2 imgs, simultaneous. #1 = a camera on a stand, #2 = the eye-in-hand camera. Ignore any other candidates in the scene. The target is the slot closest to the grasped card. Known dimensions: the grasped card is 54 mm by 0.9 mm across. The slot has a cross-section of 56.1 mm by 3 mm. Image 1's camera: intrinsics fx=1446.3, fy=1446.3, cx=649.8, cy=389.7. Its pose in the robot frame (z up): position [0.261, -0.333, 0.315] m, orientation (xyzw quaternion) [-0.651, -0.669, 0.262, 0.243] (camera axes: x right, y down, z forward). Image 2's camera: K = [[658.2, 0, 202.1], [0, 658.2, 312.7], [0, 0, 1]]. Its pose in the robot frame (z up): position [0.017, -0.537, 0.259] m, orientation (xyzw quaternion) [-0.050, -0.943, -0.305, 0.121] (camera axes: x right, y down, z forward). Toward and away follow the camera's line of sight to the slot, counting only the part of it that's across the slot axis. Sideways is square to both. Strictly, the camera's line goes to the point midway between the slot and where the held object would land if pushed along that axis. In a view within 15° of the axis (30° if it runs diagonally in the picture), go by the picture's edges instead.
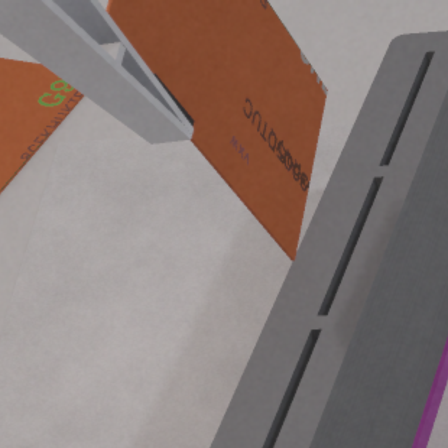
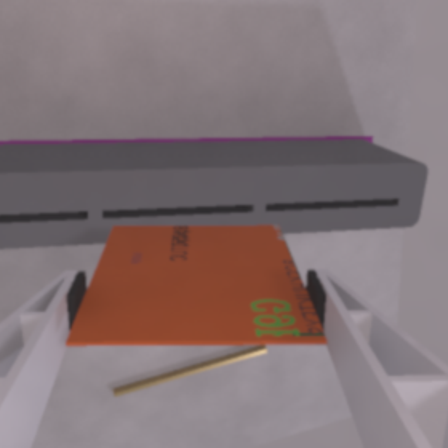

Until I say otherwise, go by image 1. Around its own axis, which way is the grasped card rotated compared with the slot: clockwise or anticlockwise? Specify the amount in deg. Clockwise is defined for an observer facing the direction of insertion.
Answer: 2 degrees anticlockwise
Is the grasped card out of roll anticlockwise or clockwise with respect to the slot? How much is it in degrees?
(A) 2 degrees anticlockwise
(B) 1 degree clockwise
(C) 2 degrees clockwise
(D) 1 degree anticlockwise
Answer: A
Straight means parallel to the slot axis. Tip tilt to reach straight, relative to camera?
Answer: 12° toward the camera.
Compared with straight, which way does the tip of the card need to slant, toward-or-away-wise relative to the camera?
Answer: Toward the camera
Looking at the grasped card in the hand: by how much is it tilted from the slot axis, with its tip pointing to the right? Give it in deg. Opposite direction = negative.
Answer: 9
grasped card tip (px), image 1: (310, 173)
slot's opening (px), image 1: (352, 242)
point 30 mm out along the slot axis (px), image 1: (313, 155)
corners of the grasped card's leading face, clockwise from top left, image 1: (324, 94), (327, 94), (296, 256), (292, 256)
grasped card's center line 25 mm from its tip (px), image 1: (265, 113)
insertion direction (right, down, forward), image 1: [0.18, 0.67, 0.72]
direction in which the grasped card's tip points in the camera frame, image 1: [0.24, 0.46, 0.86]
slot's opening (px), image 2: (180, 211)
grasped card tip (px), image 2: (196, 226)
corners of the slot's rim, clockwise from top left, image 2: (102, 210), (253, 204), (253, 212), (102, 218)
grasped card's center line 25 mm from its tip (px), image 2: (196, 250)
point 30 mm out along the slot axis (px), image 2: (202, 238)
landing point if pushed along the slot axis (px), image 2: (177, 205)
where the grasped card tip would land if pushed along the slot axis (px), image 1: (342, 245)
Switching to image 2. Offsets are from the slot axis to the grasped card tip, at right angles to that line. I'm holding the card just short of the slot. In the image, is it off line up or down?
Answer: up
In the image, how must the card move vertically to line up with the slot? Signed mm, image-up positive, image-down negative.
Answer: -2.4 mm
